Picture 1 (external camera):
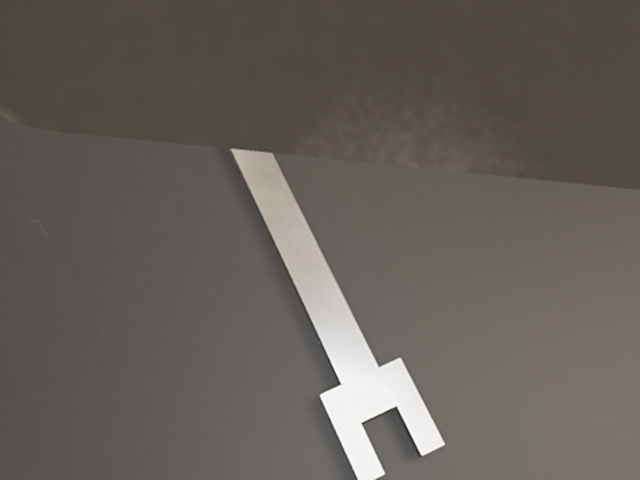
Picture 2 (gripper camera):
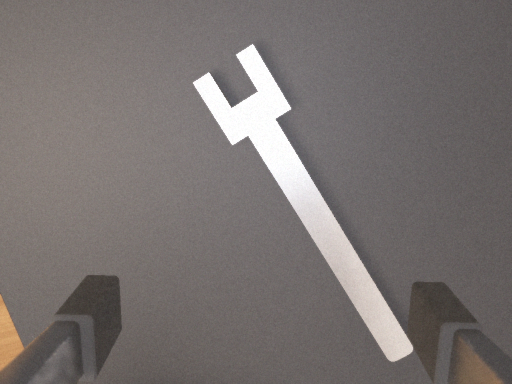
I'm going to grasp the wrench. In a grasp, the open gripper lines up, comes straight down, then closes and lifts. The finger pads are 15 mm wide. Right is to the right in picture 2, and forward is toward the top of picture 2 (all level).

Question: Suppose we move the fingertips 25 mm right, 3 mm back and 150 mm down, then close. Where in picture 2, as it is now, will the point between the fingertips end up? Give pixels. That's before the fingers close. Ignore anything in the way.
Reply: [305, 189]

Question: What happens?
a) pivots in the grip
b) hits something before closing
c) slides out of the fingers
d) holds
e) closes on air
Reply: d

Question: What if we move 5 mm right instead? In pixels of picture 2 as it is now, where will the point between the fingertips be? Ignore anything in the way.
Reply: [282, 306]

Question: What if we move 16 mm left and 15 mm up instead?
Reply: [202, 334]
